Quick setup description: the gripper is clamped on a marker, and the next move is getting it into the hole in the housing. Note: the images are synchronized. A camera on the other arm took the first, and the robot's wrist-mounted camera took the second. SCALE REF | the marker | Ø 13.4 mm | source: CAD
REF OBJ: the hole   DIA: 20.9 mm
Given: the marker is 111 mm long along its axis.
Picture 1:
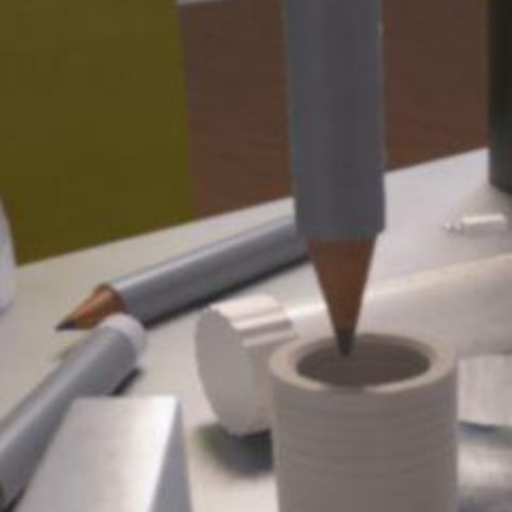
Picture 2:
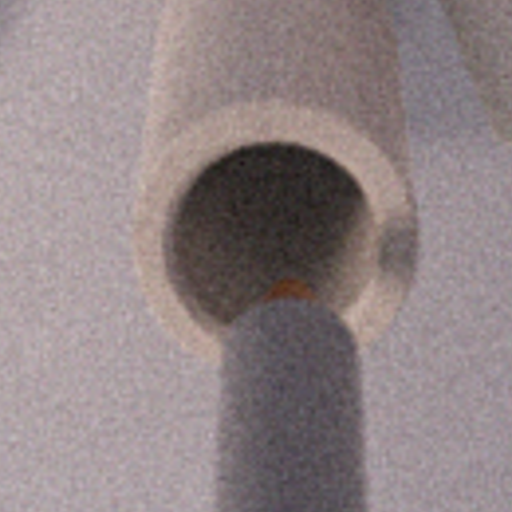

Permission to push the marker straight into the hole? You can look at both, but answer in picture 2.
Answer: Yes. It's lined up and straight, so push it straight in.
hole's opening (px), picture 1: (362, 358)
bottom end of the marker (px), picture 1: (345, 355)
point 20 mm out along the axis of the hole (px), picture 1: (358, 229)
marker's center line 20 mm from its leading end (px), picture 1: (340, 224)
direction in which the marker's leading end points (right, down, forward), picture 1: [0.01, 0.87, 0.49]
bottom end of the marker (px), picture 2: (290, 275)
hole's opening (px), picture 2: (275, 248)
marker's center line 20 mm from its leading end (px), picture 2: (290, 368)
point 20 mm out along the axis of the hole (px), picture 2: (274, 339)
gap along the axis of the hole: 1.1 mm
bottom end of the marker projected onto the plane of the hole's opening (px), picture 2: (290, 270)
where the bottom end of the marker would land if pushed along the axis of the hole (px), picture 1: (346, 361)
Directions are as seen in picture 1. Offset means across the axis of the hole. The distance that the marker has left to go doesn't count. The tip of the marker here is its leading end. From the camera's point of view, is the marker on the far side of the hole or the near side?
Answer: The near side
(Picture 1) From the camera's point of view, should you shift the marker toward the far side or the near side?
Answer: The far side
